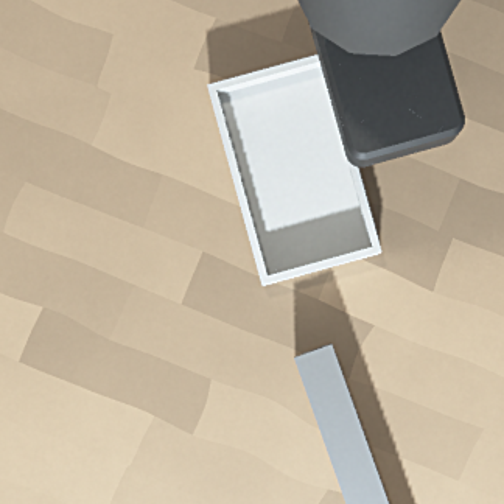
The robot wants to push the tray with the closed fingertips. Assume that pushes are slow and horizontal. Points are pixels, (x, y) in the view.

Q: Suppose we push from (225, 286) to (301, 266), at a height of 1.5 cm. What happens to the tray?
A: It slides, and turns counterclockwise by about 20° (seen from above).
